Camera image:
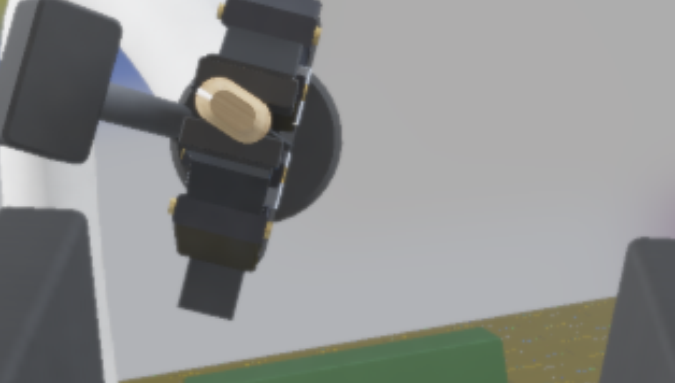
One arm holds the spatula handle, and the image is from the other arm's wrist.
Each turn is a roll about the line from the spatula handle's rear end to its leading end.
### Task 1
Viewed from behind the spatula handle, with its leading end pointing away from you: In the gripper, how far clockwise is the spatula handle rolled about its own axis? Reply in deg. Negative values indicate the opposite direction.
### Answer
-19

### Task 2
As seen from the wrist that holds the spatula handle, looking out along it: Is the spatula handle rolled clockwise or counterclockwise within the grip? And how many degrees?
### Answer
counterclockwise, 19°
